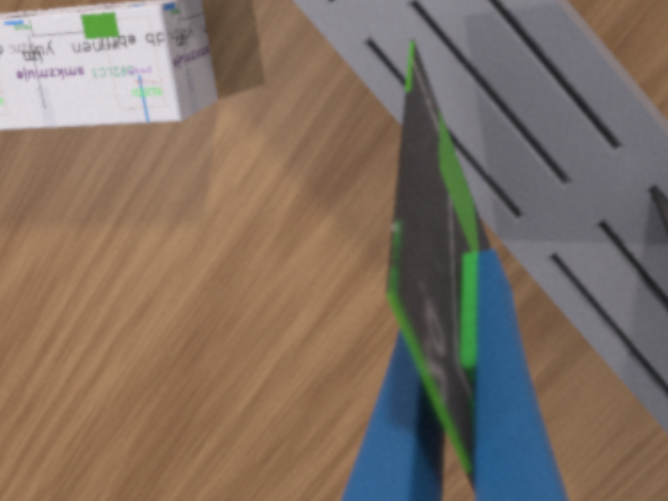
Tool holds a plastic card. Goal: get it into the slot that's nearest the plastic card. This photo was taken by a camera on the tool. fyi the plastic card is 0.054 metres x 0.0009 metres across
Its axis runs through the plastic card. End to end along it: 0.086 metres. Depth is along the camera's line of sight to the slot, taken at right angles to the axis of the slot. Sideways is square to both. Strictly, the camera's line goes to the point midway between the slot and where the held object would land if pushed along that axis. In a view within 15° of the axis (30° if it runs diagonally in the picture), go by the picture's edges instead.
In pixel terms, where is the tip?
(452, 148)
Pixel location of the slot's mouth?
(444, 130)
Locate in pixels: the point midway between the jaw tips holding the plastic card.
(463, 275)
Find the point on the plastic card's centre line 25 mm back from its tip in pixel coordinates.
(455, 205)
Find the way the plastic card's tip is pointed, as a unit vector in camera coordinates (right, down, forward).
[0.05, -0.39, 0.92]
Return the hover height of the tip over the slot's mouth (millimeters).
7.3
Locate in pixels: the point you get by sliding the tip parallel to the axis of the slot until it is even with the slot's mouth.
(456, 138)
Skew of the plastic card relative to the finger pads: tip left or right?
Left
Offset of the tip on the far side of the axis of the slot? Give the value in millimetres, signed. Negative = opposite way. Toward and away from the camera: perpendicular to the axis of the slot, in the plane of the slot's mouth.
+0.6
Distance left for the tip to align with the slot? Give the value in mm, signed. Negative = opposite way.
+3.3
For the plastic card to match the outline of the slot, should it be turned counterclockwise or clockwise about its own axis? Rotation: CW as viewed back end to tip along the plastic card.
Counterclockwise
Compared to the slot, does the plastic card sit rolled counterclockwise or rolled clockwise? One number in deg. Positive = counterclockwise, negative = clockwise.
-22
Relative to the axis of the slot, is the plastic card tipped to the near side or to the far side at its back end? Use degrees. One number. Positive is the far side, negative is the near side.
+4
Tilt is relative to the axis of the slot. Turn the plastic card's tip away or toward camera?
away
